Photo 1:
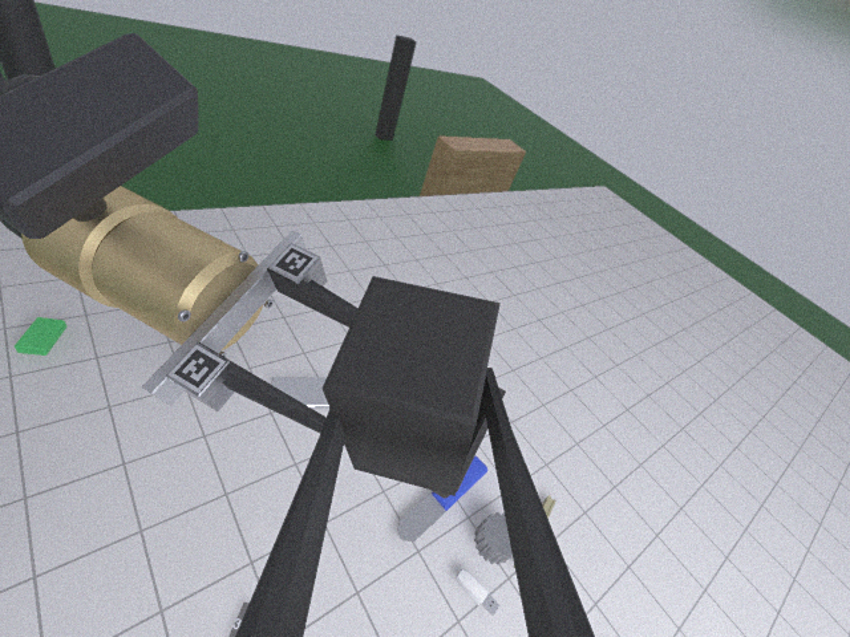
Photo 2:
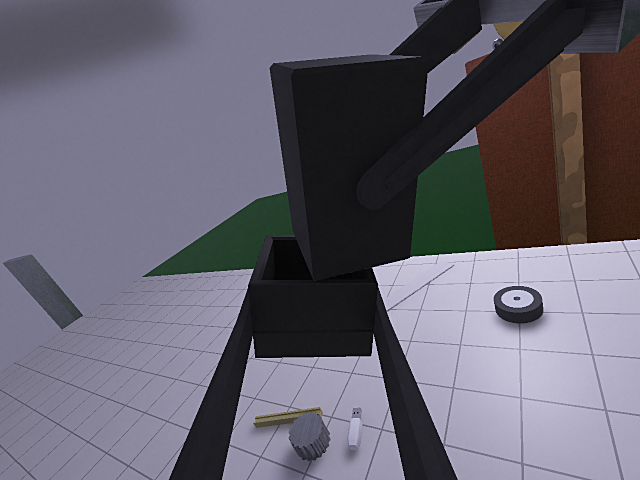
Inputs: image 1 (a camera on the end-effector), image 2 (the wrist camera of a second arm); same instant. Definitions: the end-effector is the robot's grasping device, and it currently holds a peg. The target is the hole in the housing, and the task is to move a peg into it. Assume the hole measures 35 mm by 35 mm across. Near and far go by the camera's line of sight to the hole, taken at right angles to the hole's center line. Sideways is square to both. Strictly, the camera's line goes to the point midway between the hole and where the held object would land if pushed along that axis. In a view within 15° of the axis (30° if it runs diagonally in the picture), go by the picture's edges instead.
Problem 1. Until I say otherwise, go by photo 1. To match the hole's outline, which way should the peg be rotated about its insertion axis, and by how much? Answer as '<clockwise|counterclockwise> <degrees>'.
clockwise 14
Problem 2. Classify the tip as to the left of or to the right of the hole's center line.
Left
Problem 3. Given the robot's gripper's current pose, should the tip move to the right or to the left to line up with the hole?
Right
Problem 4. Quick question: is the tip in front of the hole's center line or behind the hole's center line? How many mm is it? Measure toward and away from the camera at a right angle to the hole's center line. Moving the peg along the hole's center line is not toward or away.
In front, 12 mm
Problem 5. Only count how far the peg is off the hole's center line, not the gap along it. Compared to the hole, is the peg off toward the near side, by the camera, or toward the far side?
Toward the near side, 12 mm.
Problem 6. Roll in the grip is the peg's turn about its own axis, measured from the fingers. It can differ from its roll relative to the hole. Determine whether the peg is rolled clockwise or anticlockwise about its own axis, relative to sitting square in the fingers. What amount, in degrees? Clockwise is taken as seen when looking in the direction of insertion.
Clockwise, 15 degrees
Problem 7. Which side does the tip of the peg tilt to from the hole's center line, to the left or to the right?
Right
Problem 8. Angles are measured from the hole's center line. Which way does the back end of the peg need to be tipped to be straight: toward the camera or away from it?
The back end needs to be tipped toward the camera.
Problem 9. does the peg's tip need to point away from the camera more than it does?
yes
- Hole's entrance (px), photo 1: (433, 409)
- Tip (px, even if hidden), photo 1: (417, 435)
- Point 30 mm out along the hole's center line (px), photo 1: (446, 382)
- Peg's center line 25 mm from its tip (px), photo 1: (417, 404)
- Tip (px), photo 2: (346, 245)
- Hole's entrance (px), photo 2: (313, 255)
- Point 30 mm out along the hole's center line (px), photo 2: (313, 177)
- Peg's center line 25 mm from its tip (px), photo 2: (344, 183)
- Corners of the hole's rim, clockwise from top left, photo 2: (273, 237), (353, 237), (365, 277), (260, 278)
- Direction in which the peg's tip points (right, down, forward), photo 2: [0.07, 0.84, 0.54]
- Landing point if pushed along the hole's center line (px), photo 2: (345, 255)
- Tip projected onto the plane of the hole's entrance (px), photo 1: (416, 437)
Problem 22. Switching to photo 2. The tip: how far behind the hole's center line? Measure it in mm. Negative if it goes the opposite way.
0
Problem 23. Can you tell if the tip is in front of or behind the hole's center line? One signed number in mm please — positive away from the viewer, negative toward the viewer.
0
